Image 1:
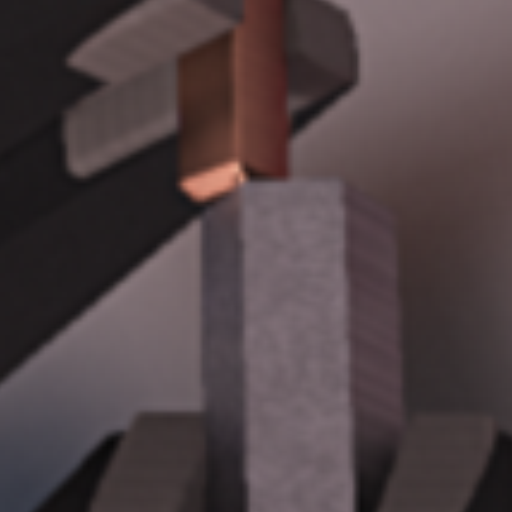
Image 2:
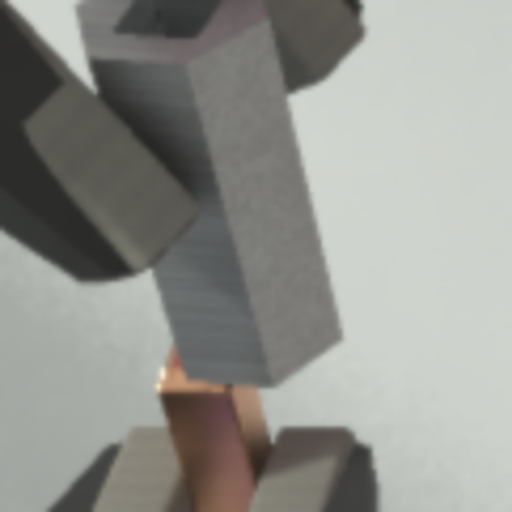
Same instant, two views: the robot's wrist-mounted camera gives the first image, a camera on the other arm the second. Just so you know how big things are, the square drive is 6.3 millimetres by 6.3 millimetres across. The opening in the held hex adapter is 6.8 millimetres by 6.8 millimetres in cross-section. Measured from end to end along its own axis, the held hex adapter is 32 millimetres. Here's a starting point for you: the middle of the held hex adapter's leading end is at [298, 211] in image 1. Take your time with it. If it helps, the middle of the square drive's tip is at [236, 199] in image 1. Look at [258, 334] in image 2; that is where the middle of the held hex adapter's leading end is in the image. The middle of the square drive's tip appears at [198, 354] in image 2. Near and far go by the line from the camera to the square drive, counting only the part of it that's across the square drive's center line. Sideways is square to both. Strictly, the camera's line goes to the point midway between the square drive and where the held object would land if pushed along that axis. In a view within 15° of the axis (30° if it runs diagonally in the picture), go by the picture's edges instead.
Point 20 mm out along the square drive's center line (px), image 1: [242, 432]
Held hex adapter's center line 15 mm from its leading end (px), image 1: [303, 381]
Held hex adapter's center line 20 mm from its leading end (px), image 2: [206, 143]
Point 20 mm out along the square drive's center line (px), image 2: [144, 163]
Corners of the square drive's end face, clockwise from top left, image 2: [175, 333], [236, 333], [222, 375], [159, 375]
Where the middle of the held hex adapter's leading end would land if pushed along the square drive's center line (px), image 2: [259, 336]
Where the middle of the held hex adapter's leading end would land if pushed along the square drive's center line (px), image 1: [298, 208]
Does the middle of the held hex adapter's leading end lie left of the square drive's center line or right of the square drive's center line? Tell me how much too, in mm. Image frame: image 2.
5 mm right
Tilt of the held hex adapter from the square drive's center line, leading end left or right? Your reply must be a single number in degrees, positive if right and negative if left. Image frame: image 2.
1
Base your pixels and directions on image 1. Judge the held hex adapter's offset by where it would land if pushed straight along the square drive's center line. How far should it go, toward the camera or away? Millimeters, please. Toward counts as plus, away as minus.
+2 mm
